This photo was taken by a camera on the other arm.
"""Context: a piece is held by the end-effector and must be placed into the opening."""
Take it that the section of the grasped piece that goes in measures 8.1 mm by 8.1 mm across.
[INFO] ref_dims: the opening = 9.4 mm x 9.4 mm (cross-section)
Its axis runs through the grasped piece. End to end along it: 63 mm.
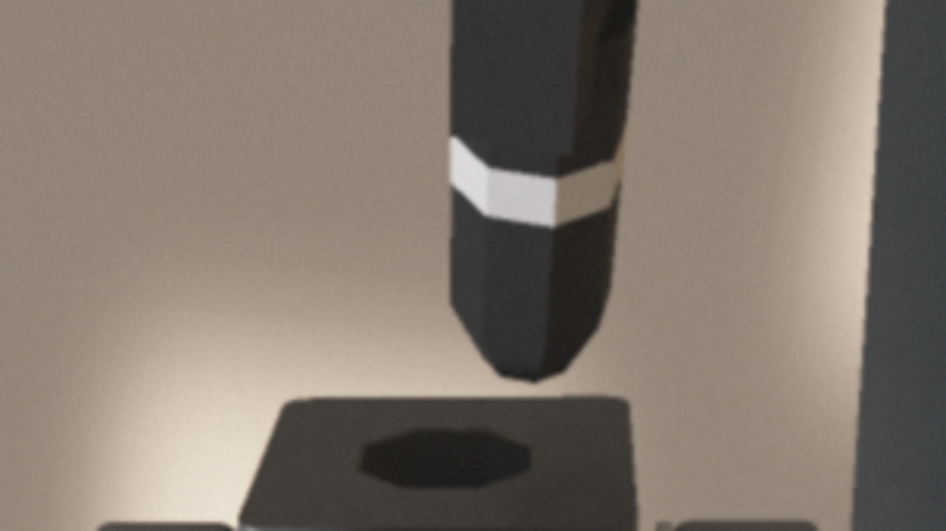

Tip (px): [527, 355]
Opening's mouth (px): [446, 456]
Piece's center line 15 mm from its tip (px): [541, 104]
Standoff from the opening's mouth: 4.9 mm
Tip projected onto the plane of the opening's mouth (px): [527, 440]
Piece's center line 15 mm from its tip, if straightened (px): [525, 65]
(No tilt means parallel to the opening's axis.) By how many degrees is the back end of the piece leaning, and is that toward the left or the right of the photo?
2°, toward the right.
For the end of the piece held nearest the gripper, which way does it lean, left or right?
right
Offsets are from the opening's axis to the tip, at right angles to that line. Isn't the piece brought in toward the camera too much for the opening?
No
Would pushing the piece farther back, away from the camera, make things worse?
Yes
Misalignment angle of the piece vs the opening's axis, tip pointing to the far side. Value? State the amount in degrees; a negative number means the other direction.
21
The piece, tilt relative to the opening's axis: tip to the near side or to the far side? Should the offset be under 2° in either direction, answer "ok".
Far side
